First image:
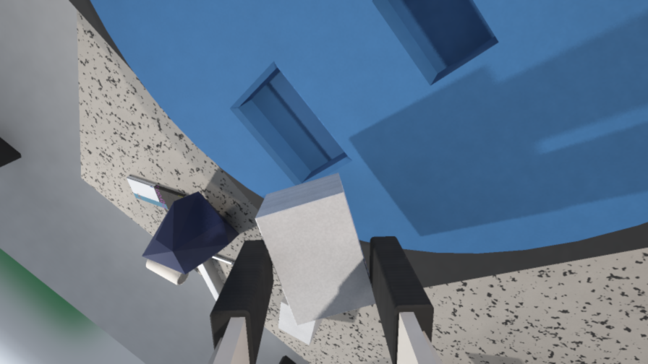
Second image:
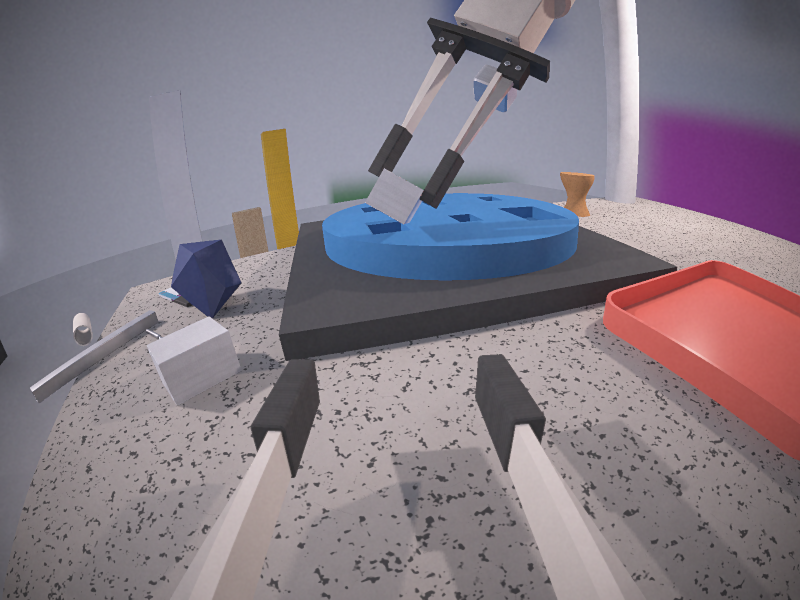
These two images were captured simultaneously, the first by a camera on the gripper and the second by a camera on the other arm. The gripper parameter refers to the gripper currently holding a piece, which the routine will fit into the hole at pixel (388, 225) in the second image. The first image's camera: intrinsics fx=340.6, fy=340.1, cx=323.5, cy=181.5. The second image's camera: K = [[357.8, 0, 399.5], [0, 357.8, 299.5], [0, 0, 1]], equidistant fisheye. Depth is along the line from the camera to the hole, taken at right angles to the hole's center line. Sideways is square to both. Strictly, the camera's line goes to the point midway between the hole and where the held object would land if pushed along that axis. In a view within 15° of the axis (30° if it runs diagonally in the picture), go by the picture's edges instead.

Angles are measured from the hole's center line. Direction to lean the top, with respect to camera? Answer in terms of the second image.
Toward the camera.
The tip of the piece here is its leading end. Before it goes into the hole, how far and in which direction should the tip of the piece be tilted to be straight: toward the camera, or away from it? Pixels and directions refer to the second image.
5° away from the camera
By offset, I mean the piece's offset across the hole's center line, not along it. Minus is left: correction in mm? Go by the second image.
-1 mm
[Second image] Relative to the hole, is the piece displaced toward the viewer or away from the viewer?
Toward the viewer
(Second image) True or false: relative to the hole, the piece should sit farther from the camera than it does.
True
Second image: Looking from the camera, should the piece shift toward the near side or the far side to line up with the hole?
Far side
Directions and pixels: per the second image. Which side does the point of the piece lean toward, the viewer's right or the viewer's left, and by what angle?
The viewer's left, 34°
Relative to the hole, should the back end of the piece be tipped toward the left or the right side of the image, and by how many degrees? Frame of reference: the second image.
Toward the left side, 34 degrees
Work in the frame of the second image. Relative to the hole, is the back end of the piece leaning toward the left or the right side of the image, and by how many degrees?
Toward the right side, 34 degrees
